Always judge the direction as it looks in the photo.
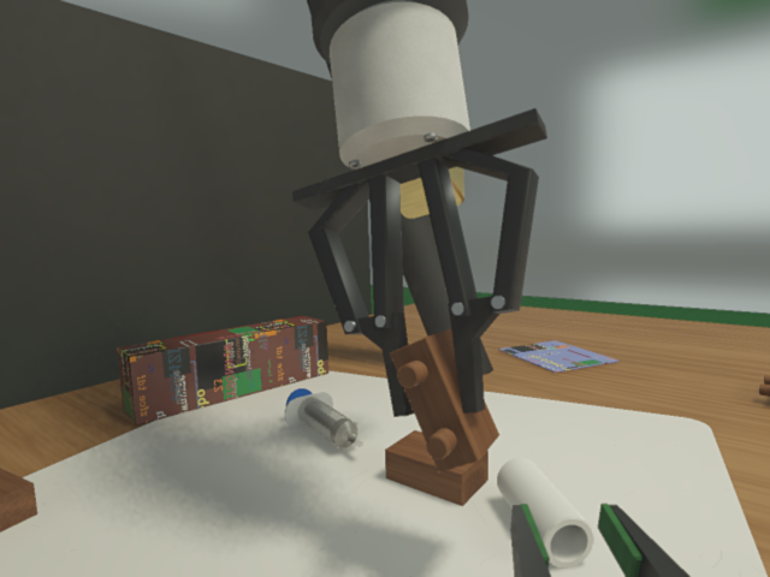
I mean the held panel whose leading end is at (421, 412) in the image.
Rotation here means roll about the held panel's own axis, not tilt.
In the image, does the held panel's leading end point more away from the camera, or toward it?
toward
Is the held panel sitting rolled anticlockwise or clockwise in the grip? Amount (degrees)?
14.4° anticlockwise
